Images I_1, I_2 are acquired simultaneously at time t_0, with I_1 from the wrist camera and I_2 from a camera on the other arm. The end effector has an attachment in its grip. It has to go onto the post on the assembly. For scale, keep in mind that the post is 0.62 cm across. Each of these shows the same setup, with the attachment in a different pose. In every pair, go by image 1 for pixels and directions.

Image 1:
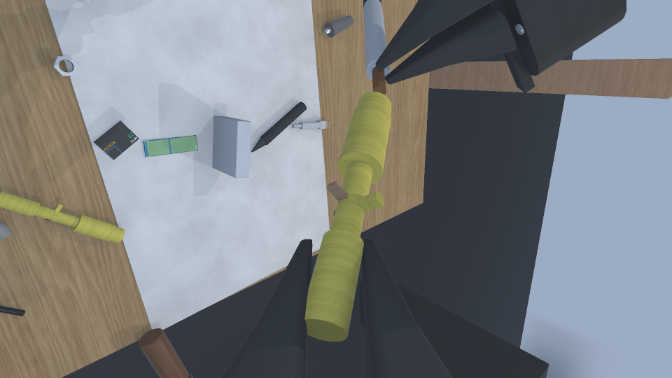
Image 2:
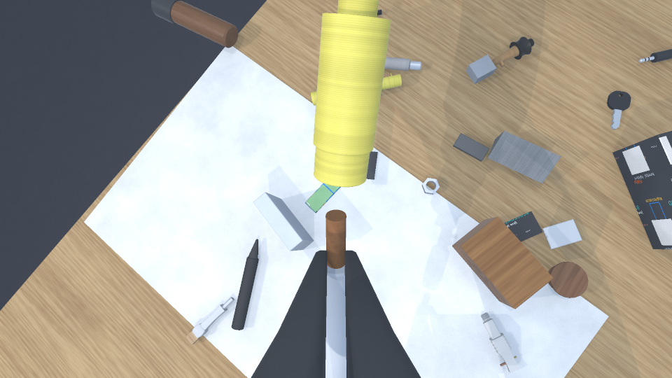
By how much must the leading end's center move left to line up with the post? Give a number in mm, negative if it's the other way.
-2.9
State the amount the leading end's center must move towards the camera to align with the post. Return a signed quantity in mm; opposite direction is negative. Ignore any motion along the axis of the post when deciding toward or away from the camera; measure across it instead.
0.3
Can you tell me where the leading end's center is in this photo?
(374, 106)

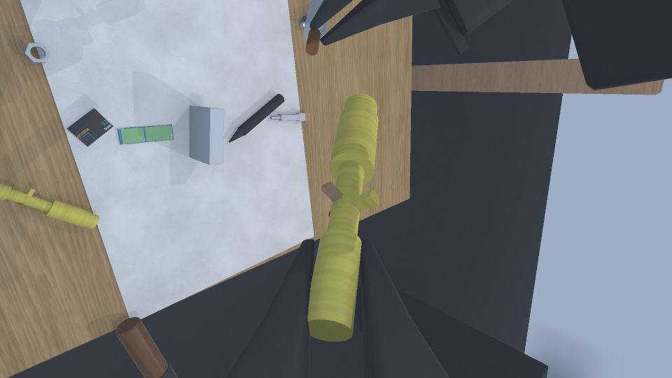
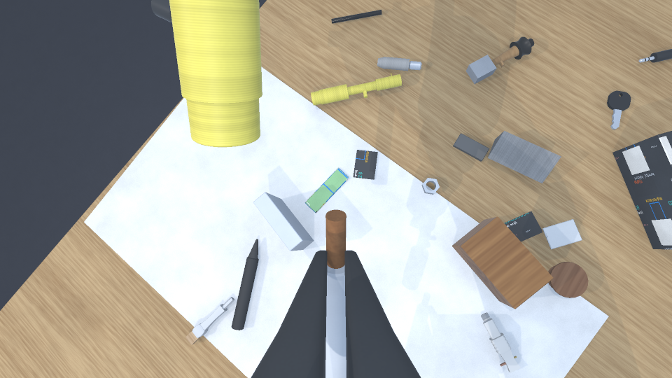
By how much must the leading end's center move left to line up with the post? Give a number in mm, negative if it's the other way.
24.7
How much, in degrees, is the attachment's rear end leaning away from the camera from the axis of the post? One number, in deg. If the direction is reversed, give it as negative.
1
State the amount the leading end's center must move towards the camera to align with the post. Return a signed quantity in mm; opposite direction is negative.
12.0
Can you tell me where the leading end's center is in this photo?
(360, 108)

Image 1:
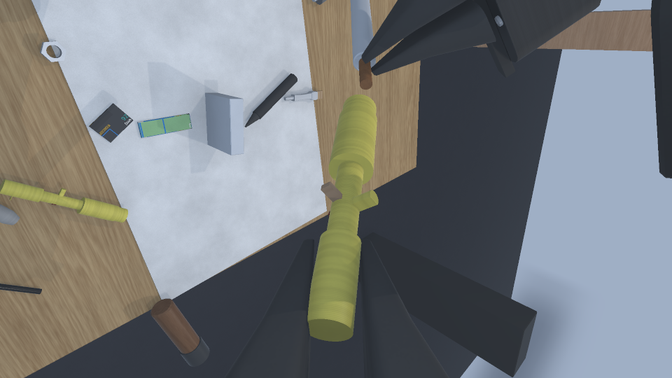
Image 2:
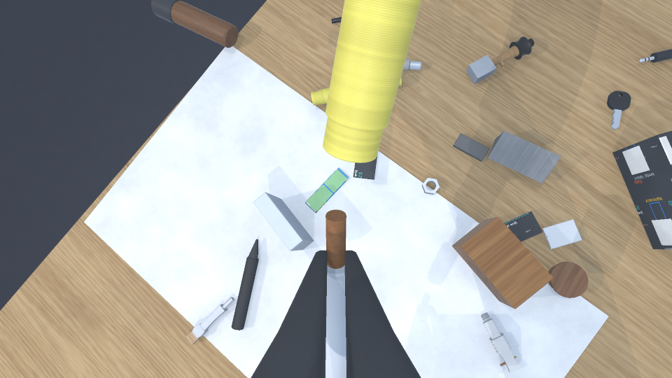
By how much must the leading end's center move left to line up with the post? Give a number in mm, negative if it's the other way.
-3.8
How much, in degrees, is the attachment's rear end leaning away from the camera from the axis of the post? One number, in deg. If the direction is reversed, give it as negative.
-8
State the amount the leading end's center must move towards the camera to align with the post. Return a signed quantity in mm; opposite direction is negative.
-2.2
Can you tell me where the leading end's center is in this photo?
(359, 108)
